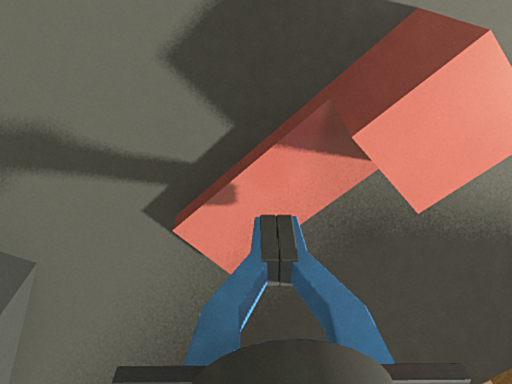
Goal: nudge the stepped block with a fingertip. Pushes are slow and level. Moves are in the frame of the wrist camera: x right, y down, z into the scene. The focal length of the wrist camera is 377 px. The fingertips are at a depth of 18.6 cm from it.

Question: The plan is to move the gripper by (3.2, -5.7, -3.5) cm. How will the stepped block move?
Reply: It slides, and turns clockwise by about 5° (seen from above).

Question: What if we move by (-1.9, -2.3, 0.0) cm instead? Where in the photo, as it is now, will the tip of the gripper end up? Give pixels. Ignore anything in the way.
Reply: (237, 180)

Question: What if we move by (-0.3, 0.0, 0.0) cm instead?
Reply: (269, 225)

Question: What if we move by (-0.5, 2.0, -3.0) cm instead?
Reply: (267, 281)
